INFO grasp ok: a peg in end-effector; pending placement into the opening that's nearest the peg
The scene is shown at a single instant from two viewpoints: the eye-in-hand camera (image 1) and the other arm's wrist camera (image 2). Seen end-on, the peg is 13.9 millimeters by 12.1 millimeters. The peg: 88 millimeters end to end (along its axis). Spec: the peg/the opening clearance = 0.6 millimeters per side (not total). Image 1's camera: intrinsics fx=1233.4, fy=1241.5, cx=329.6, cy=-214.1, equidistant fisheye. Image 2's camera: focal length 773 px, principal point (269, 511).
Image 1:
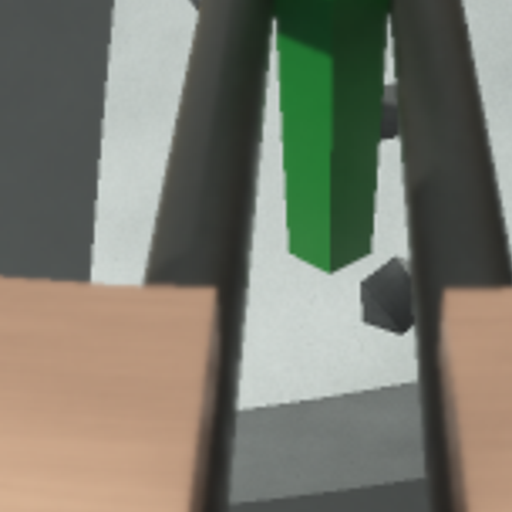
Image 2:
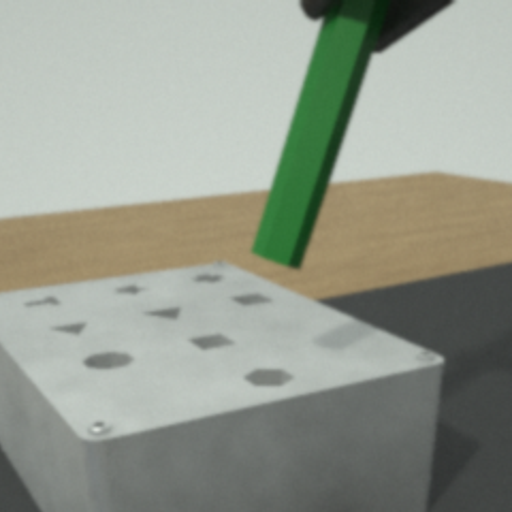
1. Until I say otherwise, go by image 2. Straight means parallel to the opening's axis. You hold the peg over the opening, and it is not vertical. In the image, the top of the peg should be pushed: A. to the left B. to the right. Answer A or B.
A
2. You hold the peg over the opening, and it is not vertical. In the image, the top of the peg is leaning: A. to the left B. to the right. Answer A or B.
B
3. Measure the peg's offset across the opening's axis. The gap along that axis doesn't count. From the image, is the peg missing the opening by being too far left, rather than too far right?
No
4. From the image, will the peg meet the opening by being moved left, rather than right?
Yes
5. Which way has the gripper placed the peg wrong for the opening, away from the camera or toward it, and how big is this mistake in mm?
Toward the camera, 3.5 mm.
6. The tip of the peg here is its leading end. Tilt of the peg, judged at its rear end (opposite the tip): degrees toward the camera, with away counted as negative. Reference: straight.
-8°
